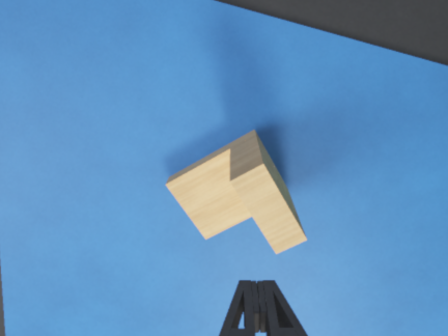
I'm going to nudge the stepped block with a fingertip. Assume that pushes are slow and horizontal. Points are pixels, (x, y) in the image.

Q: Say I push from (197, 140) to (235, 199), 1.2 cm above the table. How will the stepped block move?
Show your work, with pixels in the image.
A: In the image, it goes mostly down.
The center of mass is at (246, 188). Projected to the push's height, it's at (245, 180).
The push's line passes left of the center of mass.
Pushing down, left of the center of mass, turns it counterclockwise.
Answer: It slides, and turns counterclockwise by about 30° (seen from above).
